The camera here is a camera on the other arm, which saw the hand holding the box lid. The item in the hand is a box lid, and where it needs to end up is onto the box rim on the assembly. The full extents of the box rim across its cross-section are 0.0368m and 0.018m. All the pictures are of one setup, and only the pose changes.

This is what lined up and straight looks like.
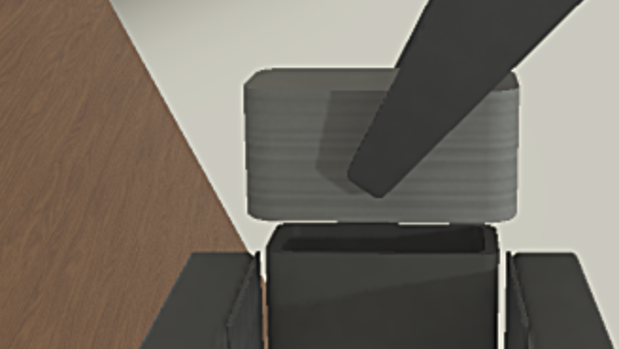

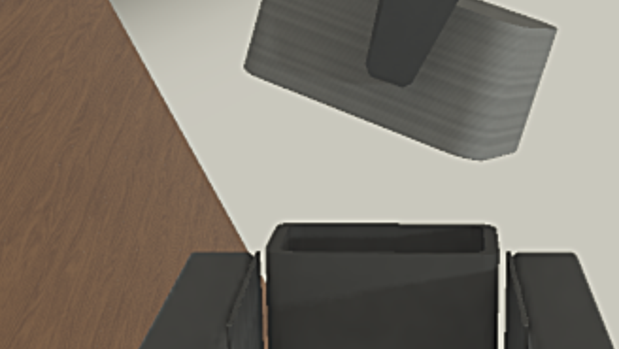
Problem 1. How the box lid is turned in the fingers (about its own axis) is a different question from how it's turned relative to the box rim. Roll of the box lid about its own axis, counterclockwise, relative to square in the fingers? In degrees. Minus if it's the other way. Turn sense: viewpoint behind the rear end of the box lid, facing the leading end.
-29

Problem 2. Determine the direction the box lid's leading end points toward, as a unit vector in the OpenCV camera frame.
[-0.29, 0.92, 0.24]

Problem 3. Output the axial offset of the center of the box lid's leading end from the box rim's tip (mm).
21.3

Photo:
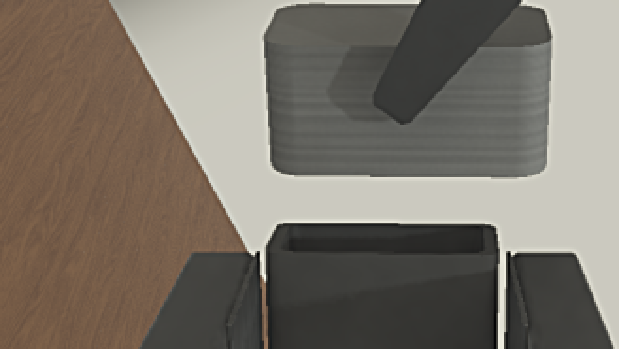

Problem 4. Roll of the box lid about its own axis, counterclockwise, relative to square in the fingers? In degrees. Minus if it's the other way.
0

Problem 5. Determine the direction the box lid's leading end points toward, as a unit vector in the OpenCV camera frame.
[0.00, 0.91, 0.41]

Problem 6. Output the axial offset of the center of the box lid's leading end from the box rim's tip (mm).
15.2

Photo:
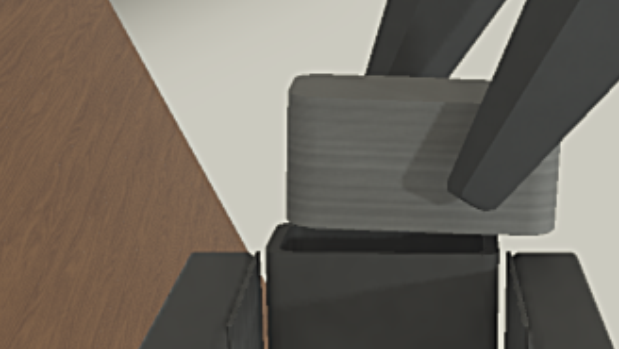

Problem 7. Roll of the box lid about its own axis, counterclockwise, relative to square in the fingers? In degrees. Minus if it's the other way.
-27

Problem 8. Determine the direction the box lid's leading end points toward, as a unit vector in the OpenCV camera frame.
[-0.04, 0.97, 0.25]

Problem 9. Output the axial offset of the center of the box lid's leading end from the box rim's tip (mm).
4.1

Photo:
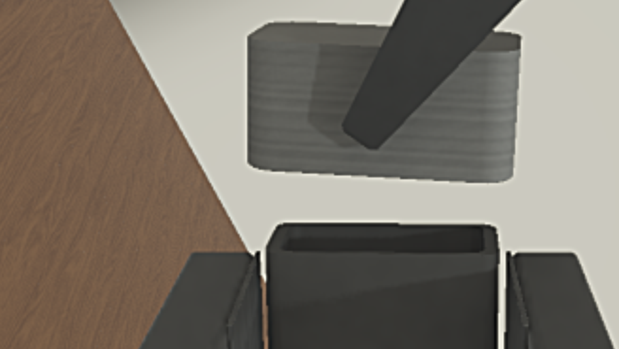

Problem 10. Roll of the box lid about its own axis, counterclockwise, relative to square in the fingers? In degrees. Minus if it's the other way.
0

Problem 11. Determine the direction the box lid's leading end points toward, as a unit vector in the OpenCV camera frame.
[-0.03, 0.96, 0.27]

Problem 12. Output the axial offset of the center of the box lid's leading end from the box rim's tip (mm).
12.0

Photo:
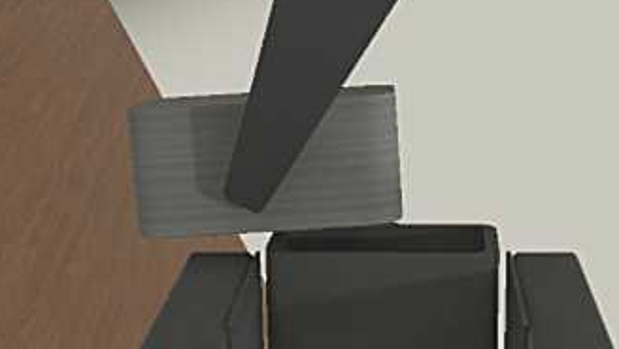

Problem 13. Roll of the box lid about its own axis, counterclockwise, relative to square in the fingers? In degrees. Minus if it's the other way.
4

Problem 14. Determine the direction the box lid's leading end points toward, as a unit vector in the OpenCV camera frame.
[0.06, 0.99, 0.16]

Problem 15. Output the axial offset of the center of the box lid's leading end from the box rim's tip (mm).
2.1

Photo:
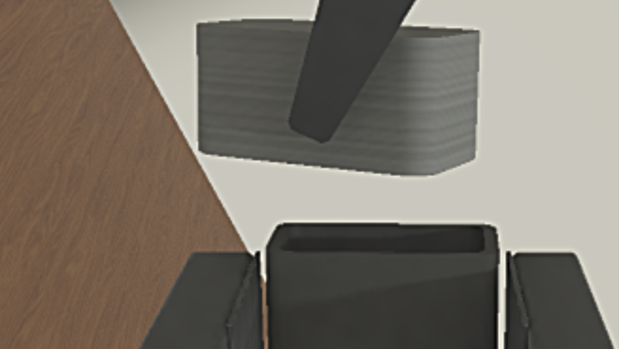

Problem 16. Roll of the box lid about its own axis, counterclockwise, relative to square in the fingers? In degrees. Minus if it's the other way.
-22

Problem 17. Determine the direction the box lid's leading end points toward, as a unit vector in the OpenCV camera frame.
[-0.02, 0.98, 0.20]

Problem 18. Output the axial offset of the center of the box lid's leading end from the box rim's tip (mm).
13.5

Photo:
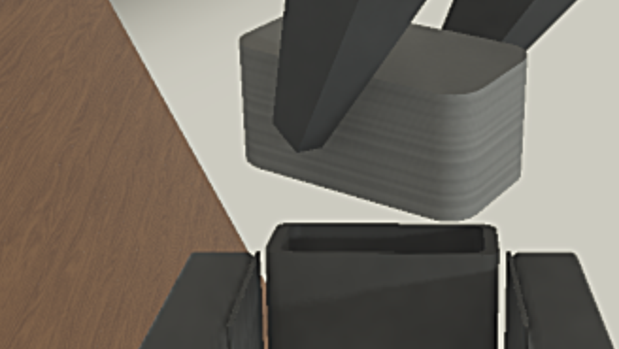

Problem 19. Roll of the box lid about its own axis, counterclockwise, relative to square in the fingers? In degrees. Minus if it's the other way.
13

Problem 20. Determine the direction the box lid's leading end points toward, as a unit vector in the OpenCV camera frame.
[-0.01, 0.89, 0.46]

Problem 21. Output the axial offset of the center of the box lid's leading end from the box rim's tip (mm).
11.9
